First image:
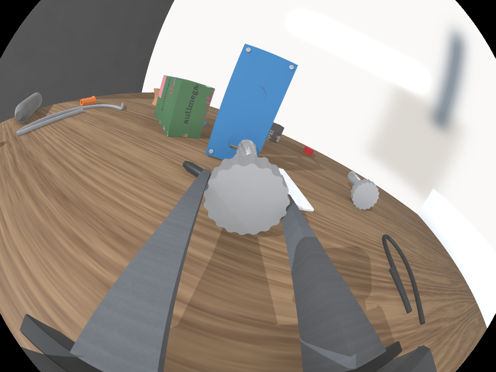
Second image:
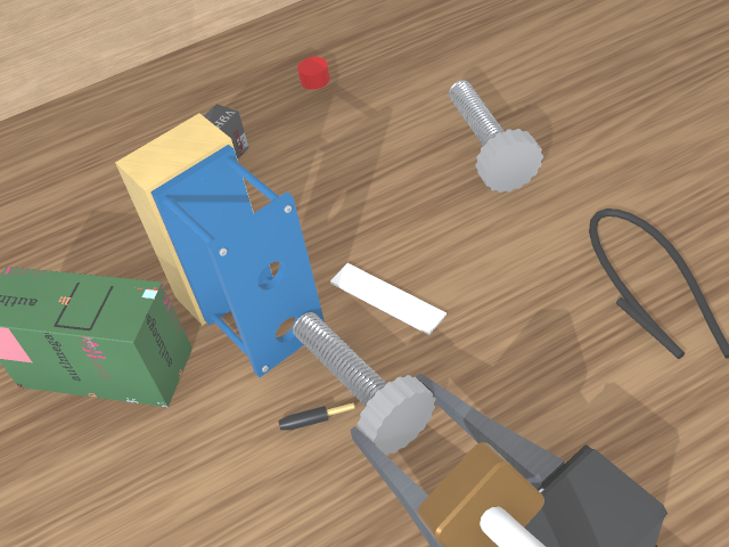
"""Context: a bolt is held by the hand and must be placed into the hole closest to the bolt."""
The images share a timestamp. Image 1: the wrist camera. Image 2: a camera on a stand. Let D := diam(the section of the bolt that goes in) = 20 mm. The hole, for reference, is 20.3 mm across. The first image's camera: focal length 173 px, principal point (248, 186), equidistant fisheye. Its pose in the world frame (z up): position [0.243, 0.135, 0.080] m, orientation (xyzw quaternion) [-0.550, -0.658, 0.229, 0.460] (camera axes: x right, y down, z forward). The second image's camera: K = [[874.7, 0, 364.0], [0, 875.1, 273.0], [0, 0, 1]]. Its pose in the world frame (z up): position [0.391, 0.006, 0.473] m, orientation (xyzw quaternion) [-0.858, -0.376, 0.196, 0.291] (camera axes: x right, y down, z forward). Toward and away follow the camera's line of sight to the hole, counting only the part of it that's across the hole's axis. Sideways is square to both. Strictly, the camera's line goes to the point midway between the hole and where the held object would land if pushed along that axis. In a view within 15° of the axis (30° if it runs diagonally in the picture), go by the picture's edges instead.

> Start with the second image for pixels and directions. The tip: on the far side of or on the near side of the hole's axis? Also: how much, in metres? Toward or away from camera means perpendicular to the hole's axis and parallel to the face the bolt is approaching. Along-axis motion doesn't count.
far side, 0.005 m
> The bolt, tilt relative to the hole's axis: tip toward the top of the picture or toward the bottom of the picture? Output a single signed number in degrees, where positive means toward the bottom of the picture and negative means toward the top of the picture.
-1
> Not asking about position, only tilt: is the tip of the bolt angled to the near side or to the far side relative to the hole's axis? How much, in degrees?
far side, 1°
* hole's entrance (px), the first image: (237, 142)
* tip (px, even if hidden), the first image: (246, 147)
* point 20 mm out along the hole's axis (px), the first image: (236, 148)
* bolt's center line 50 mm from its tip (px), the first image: (246, 166)
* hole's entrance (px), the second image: (288, 329)
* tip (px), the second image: (304, 323)
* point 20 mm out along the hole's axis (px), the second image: (306, 347)
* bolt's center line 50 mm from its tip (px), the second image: (351, 370)
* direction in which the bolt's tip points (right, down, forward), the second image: [-0.62, -0.54, 0.57]
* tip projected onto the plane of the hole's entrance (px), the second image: (302, 321)
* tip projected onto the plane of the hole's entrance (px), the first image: (246, 147)
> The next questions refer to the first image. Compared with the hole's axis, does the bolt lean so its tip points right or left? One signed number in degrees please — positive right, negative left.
1
